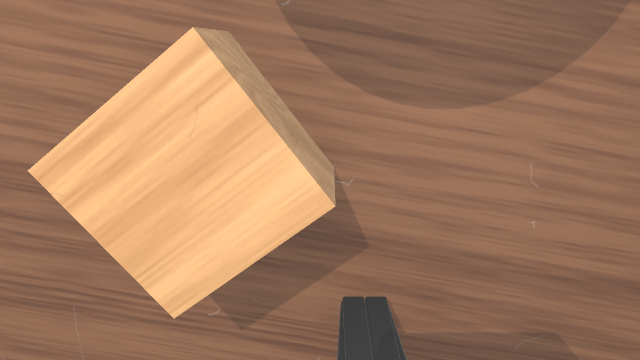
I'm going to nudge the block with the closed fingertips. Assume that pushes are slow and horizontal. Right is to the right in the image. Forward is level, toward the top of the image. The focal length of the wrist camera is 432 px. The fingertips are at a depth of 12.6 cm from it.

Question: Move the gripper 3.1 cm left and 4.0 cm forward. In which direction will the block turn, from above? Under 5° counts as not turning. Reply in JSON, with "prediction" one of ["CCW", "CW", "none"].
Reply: {"prediction": "none"}

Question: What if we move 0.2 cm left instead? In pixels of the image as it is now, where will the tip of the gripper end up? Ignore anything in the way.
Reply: (356, 334)
